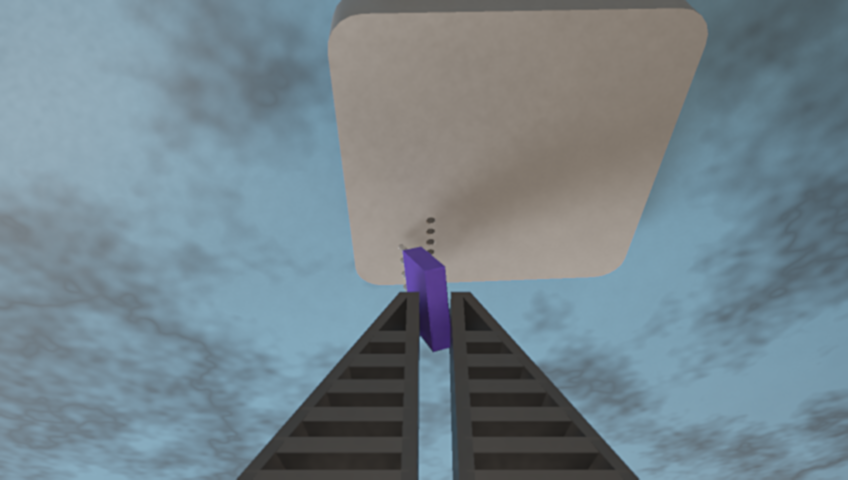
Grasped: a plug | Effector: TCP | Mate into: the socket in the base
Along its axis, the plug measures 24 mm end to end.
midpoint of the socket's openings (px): (430, 242)
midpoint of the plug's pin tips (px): (404, 273)
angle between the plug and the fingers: 37.4°
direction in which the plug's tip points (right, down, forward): [-0.34, -0.28, 0.90]
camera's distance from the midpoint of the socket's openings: 13.1 cm
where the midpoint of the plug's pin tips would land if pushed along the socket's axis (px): (403, 259)
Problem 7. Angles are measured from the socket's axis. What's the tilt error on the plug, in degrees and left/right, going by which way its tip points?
18.0° left
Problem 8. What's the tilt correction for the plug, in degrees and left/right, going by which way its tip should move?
18.0° right
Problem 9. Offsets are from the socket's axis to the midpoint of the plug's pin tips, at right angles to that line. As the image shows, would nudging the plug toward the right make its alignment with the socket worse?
No
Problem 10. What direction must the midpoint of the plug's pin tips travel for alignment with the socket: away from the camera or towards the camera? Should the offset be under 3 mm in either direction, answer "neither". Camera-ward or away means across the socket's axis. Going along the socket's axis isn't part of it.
towards
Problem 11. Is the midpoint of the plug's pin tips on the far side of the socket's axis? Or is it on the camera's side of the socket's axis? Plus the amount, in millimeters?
far side, 5.4 mm
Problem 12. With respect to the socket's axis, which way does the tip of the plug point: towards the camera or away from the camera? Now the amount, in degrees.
away, 26.5°
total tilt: 31.6°
